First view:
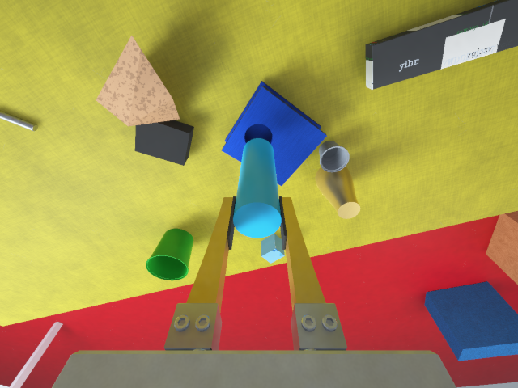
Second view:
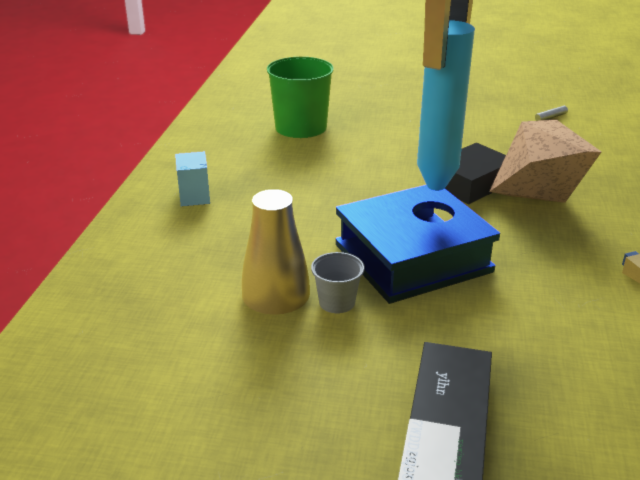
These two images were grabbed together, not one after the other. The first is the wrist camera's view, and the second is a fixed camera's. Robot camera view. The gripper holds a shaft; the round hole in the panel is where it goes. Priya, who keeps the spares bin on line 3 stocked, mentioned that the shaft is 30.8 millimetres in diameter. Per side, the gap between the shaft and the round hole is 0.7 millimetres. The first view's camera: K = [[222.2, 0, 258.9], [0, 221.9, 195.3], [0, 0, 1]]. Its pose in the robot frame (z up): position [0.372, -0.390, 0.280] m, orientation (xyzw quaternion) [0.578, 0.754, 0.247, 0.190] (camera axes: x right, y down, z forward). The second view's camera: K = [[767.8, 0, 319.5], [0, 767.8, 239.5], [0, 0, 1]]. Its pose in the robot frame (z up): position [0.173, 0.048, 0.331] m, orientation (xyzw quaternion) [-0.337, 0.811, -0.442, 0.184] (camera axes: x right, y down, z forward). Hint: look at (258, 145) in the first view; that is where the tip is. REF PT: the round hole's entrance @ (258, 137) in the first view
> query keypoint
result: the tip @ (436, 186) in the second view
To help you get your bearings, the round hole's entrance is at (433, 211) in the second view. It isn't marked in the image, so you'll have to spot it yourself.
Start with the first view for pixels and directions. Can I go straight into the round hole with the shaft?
Yes. It's lined up and straight, so push it straight in.

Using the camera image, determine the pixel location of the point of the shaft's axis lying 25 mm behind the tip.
(258, 155)

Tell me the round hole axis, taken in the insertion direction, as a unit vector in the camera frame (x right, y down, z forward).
[0.00, -0.59, 0.81]

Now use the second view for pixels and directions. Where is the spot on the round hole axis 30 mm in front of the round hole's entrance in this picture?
(436, 176)

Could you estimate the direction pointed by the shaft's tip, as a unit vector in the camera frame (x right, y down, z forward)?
[0.00, 0.84, 0.54]

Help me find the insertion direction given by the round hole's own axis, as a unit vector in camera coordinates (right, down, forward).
[0.00, 0.84, 0.54]

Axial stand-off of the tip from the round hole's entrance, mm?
21.7 mm

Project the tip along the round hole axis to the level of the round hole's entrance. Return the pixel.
(433, 211)

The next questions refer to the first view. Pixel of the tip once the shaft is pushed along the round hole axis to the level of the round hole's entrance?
(258, 137)

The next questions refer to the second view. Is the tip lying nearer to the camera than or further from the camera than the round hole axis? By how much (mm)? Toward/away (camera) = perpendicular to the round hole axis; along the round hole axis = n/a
0.1 mm nearer
